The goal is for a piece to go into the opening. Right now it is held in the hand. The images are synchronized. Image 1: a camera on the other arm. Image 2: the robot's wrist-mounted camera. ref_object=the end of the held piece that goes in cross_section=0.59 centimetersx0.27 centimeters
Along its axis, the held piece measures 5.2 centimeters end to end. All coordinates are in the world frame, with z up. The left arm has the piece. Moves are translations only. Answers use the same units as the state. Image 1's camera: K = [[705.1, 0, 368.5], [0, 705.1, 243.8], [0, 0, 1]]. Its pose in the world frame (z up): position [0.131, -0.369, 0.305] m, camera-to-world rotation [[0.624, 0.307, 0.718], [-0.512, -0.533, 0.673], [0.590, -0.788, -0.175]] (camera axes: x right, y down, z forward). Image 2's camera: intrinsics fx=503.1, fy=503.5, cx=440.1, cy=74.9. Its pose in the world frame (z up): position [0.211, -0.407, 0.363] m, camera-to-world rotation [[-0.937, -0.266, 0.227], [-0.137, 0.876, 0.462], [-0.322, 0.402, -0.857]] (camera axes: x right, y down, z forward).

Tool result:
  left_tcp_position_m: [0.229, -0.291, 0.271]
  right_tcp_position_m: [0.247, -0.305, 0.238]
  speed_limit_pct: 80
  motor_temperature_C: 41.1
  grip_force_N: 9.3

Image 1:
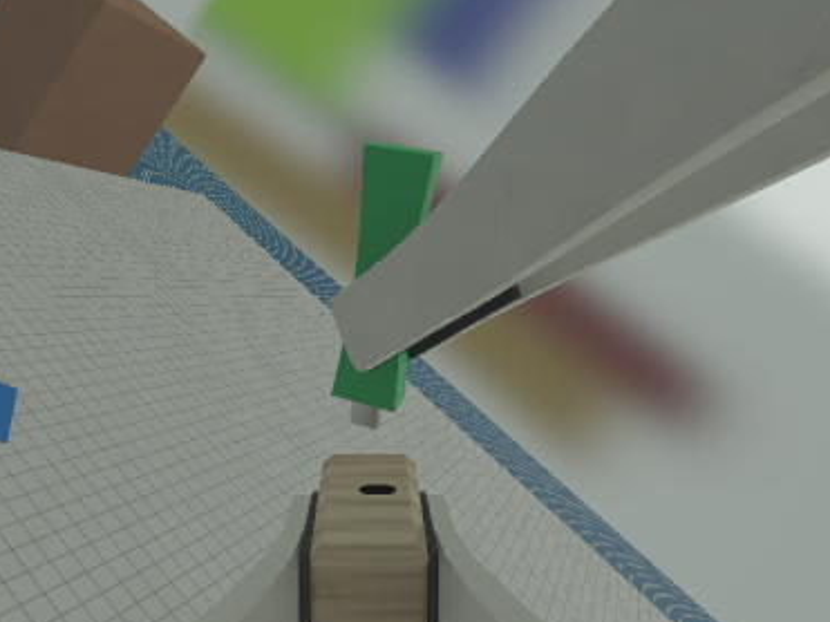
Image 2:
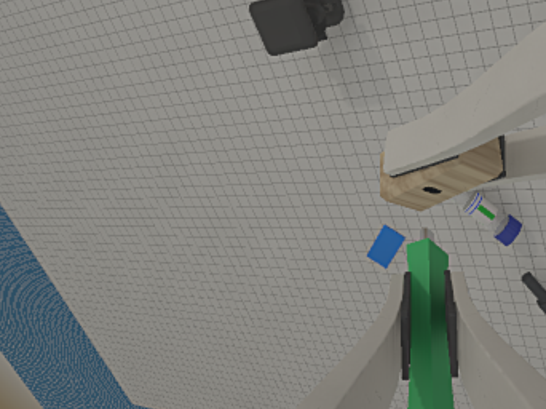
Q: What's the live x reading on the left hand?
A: 0.229

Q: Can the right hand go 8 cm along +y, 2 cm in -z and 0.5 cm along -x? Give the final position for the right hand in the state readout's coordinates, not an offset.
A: [0.242, -0.225, 0.218]

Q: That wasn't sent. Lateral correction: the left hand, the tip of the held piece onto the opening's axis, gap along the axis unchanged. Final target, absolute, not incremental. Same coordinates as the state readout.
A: [0.227, -0.296, 0.273]
